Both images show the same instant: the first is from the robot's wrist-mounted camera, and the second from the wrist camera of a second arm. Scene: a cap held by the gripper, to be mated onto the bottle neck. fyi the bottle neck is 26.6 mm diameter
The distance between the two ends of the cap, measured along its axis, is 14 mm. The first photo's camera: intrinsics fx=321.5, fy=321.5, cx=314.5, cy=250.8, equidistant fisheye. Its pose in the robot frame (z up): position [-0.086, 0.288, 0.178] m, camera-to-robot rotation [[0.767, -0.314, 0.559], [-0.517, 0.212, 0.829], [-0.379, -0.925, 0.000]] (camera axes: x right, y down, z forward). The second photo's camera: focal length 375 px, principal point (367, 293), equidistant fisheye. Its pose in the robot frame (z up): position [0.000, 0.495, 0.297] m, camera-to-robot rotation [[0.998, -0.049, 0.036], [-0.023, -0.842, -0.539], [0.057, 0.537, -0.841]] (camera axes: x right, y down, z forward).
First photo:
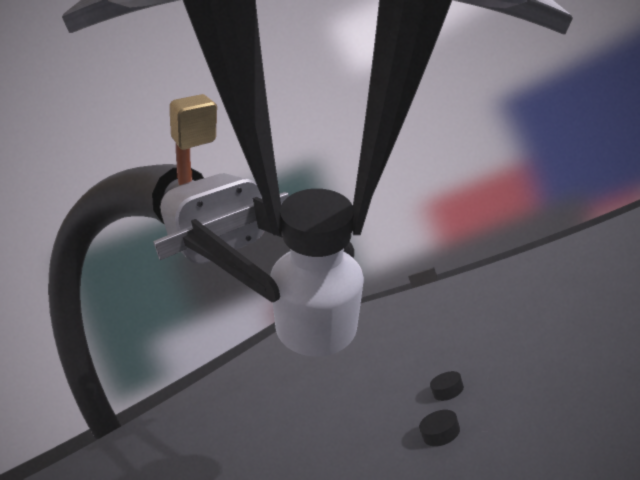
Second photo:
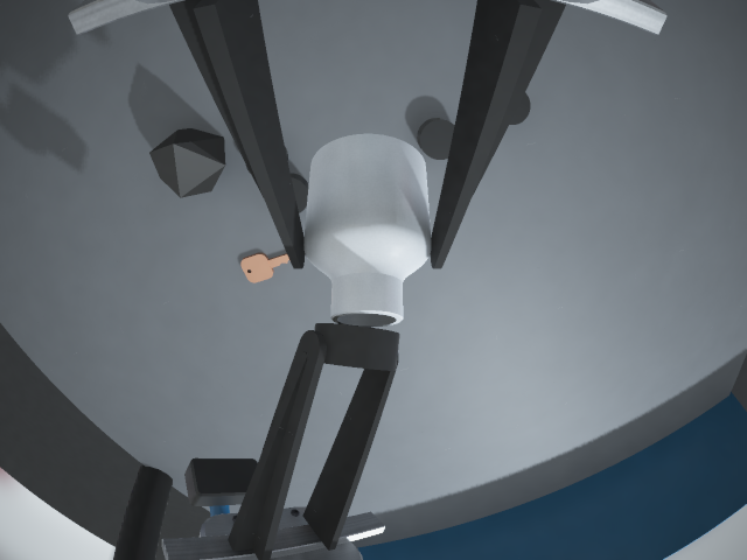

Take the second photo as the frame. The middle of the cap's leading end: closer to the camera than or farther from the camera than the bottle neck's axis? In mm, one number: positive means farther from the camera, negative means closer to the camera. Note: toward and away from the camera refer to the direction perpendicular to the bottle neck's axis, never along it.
4
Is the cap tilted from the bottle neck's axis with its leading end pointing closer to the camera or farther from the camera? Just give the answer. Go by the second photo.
Closer
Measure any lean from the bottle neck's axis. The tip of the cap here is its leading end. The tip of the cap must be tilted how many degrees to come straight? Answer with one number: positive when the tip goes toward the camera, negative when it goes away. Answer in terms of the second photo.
-7°
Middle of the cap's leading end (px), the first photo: (316, 232)
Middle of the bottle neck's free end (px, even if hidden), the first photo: (317, 231)
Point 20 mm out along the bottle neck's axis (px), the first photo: (317, 193)
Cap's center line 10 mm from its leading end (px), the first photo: (316, 215)
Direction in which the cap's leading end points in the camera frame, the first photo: [0.00, 0.71, 0.70]
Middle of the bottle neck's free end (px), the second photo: (366, 320)
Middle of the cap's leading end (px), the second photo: (357, 329)
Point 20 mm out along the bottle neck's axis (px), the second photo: (366, 374)
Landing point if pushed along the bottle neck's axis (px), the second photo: (357, 322)
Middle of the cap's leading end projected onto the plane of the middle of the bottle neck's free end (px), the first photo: (316, 237)
